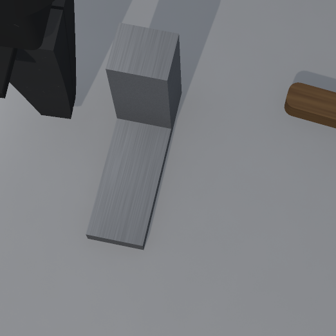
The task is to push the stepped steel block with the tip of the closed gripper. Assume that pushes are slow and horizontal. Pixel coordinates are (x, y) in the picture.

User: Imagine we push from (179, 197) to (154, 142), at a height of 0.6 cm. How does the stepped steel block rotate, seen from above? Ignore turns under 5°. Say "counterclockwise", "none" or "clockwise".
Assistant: clockwise
